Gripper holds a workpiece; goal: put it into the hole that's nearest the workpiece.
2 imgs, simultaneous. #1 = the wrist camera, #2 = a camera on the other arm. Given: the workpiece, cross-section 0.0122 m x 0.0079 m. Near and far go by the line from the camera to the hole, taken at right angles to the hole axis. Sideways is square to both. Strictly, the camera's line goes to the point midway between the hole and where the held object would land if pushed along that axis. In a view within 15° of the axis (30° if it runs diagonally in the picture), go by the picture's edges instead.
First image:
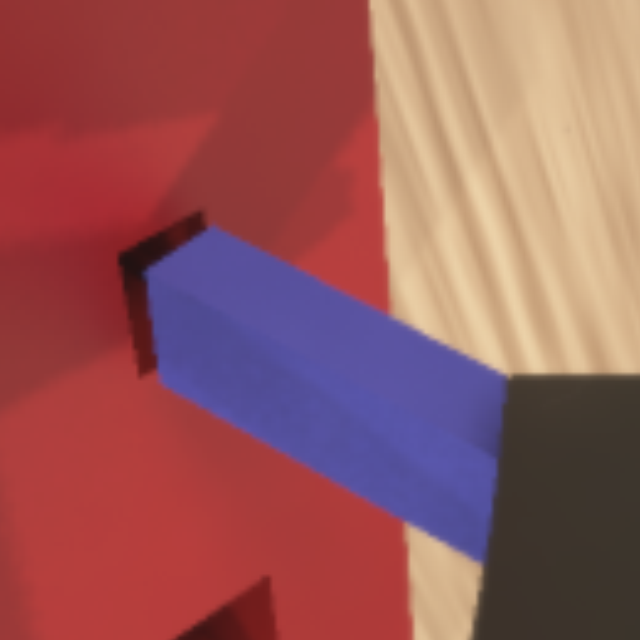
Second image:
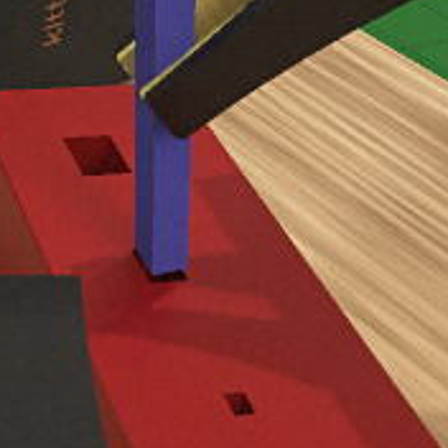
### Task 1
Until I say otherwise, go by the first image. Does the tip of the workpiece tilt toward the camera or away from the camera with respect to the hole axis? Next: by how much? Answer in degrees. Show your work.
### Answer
If it were straight, the workpiece would be seen about 48° from end-on
It's seen about 55° from end-on
Its rear end leans 55 - 48 = 7° away from the camera, so its tip points toward the camera
So: toward, 7 degrees
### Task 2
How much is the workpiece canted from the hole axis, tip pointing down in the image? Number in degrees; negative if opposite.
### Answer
+4
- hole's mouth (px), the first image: [171, 294]
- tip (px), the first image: [186, 305]
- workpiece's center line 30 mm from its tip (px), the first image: [467, 456]
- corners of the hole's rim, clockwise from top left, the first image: [117, 253], [203, 208], [220, 332], [139, 379]
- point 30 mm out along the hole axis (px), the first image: [416, 455]
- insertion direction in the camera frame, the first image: [-0.74, -0.44, 0.51]
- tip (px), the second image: [160, 256]
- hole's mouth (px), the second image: [159, 264]
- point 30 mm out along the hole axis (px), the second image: [180, 144]
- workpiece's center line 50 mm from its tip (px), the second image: [164, 42]
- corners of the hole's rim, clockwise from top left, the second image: [130, 249], [168, 246], [188, 280], [149, 283]
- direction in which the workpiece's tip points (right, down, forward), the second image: [0.05, 0.78, 0.62]
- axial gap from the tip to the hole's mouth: 2.0 mm
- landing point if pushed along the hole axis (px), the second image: [159, 264]
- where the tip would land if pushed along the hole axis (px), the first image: [171, 295]
